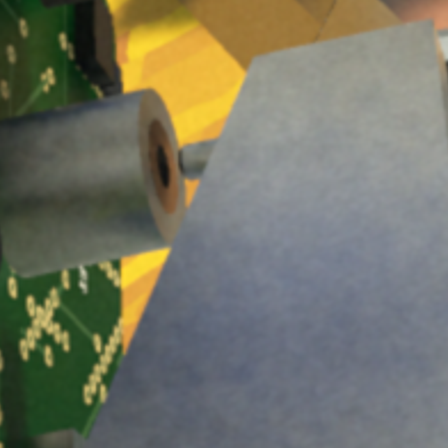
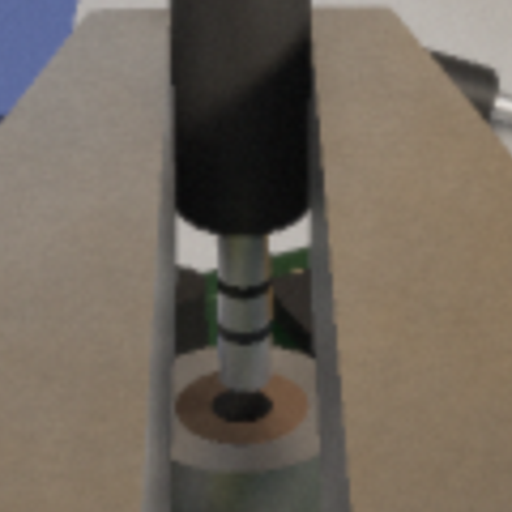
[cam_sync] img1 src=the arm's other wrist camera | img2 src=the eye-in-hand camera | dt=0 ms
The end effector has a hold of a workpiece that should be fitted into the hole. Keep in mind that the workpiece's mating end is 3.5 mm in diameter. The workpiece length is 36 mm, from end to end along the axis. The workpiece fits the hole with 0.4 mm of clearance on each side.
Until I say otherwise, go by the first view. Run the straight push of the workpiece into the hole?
Yes. It's lined up and straight, so guide it straight in.
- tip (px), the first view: [181, 164]
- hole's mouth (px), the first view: [163, 166]
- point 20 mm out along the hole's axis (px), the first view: [363, 124]
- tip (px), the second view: [244, 383]
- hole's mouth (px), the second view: [241, 406]
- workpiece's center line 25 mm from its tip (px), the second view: [240, 51]
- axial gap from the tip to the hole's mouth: 1.8 mm
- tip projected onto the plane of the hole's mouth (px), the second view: [245, 405]
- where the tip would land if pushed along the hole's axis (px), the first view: [163, 167]
